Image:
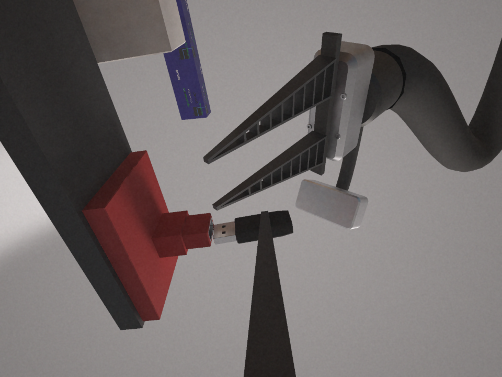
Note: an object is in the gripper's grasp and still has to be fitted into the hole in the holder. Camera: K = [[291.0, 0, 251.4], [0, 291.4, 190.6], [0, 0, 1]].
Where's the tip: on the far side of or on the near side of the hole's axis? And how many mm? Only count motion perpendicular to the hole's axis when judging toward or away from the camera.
Unclear from this view: somewhere between 2.0 mm to the near side and 8.0 mm to the far side. I'd look again from closer, or from another side.
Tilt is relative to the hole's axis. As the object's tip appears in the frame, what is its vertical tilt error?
Tip tilted down
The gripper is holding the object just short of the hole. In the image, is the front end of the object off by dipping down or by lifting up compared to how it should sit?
down
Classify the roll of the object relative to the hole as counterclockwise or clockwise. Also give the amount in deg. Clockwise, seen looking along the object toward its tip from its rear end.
0 degrees
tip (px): (214, 234)
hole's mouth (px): (210, 229)
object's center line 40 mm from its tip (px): (286, 222)
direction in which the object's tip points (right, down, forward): [-0.99, 0.17, 0.00]
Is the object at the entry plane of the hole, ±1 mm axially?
yes
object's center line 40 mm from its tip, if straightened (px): (287, 226)
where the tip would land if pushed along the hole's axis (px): (213, 234)
